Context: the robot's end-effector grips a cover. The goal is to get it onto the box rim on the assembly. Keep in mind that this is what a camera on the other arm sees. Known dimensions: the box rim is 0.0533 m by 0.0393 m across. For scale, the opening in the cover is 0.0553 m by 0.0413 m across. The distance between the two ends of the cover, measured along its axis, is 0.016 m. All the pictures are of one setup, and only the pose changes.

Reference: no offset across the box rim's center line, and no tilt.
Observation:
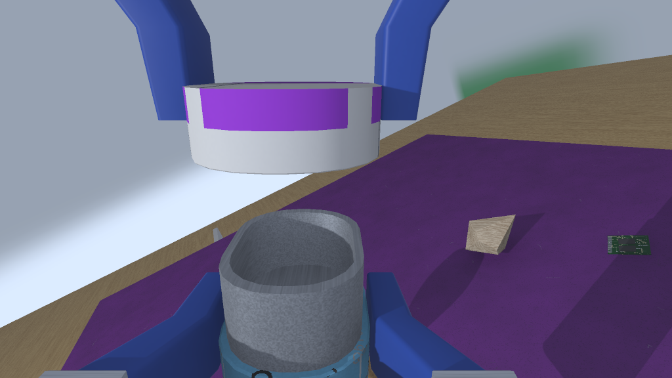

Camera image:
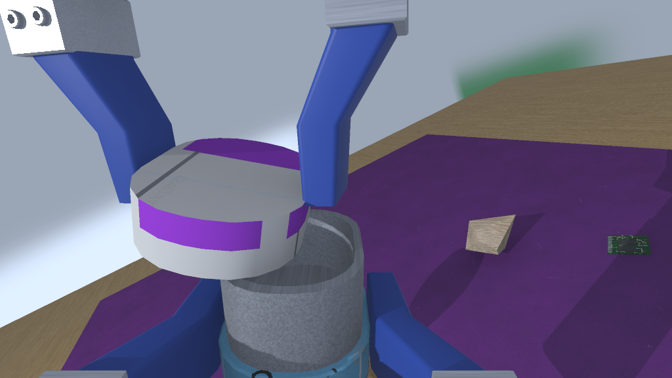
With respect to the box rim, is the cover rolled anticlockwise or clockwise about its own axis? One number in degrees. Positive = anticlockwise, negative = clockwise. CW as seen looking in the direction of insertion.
-3
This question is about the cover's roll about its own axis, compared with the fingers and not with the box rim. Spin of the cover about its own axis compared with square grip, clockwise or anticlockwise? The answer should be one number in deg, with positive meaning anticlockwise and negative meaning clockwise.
8
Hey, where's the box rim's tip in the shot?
[296, 241]
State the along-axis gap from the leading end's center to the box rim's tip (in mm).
5.3

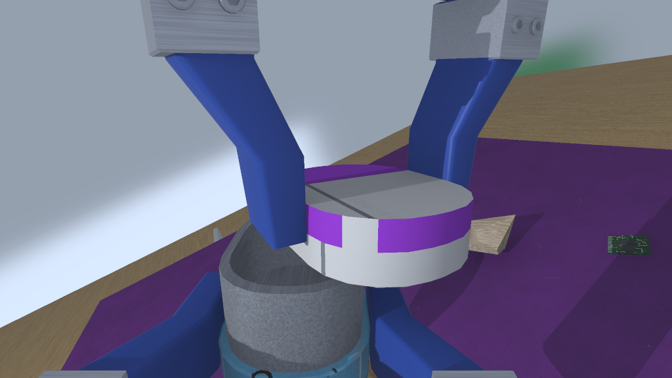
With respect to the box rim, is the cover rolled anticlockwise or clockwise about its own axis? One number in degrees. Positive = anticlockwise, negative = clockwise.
29
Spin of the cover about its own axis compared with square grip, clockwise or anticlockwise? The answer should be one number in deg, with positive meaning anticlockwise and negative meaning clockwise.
0
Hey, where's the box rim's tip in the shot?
[296, 241]
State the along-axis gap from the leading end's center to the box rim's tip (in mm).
1.7

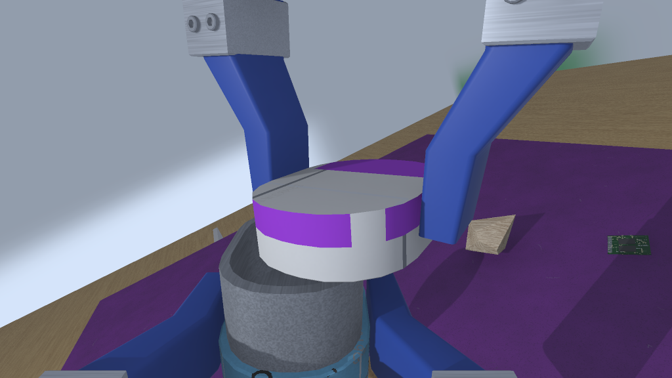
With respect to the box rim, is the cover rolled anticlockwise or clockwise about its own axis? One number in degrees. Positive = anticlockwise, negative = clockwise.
-32
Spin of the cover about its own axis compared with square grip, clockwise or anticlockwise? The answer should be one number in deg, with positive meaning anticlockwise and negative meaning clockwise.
0
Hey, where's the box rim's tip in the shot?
[296, 241]
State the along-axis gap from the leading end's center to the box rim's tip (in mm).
2.9

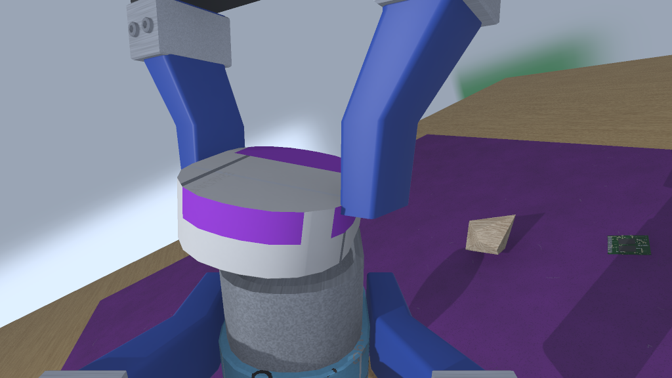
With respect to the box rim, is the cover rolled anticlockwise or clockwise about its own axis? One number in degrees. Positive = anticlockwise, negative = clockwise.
-13
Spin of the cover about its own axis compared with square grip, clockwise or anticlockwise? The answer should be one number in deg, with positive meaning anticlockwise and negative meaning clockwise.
22
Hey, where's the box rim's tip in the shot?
[296, 241]
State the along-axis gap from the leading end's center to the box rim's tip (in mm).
5.9

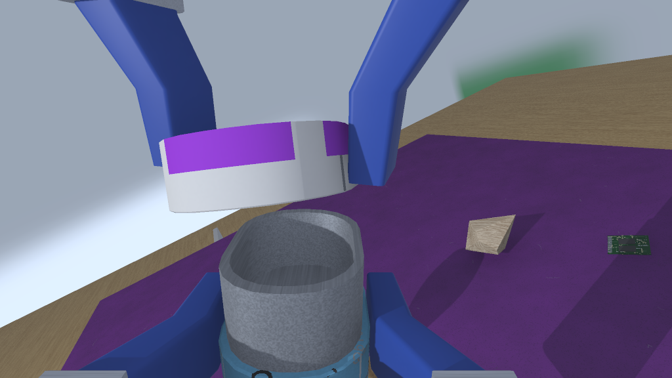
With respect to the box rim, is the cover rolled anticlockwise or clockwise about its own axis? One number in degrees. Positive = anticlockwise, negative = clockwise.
-9
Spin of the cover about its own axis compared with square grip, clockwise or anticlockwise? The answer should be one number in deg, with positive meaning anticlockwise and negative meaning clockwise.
7
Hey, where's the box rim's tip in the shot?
[296, 241]
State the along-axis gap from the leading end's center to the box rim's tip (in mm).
15.8

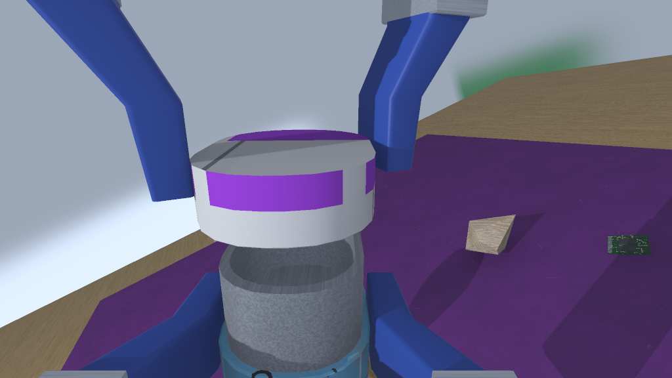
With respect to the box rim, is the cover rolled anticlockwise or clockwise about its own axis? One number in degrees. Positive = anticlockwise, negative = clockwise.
0
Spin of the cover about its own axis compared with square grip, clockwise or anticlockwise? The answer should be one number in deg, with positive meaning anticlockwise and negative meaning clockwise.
-24
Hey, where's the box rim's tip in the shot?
[296, 241]
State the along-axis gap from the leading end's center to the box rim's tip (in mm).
12.9

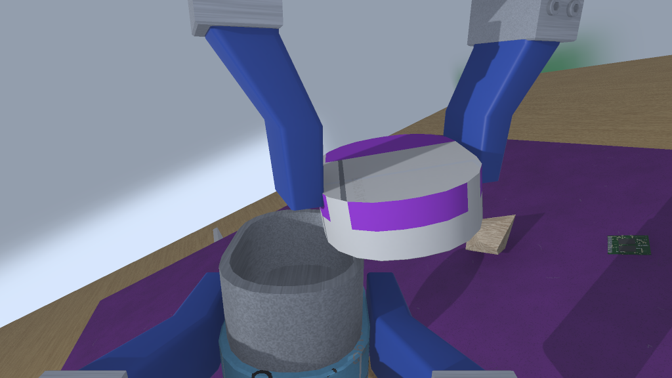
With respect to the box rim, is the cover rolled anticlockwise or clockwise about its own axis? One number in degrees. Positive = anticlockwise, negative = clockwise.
1
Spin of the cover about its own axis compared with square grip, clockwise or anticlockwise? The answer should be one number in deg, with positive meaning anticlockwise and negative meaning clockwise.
-22
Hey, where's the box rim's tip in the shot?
[296, 241]
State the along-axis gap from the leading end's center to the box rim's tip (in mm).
7.1
